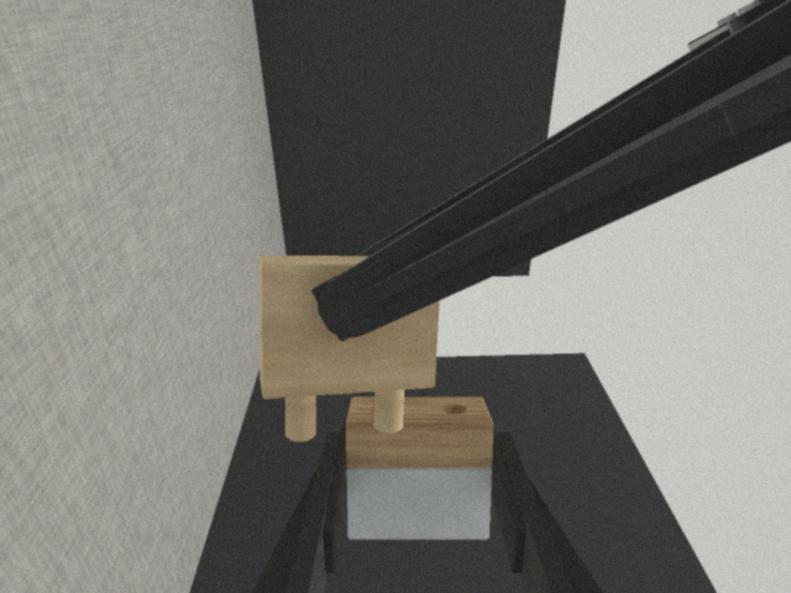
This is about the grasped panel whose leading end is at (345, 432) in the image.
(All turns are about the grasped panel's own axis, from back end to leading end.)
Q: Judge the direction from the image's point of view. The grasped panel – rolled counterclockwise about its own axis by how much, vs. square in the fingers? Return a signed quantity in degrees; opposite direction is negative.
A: 17

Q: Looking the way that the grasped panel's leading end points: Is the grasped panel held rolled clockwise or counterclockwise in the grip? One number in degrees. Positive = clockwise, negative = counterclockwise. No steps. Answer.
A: -17

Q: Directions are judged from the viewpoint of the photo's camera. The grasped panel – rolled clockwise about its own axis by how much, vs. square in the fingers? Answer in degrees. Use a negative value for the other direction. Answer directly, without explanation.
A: -17

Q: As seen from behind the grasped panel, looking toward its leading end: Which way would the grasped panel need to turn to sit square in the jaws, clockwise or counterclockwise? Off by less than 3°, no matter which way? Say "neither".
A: clockwise
